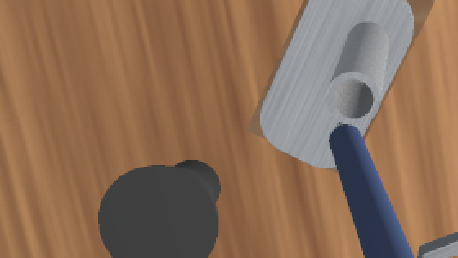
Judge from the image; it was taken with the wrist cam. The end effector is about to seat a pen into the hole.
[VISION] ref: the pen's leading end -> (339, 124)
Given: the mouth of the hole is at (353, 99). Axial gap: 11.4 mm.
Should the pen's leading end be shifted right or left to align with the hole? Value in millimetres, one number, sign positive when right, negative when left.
1.6
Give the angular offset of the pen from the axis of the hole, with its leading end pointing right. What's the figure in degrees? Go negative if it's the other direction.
-9.9
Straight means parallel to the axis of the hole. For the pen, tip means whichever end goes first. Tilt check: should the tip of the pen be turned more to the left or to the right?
right
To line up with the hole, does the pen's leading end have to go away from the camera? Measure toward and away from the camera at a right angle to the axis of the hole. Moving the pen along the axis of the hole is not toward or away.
No
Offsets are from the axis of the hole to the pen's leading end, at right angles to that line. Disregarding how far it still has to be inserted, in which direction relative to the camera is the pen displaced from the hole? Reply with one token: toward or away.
away
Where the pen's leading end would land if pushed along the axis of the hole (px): (343, 111)
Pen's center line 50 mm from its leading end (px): (366, 195)
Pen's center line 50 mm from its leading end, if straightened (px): (318, 198)
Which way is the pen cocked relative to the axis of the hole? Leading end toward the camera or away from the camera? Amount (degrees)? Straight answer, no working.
Away, 3.6°
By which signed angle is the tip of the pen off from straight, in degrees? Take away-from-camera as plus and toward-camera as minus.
+3.6°
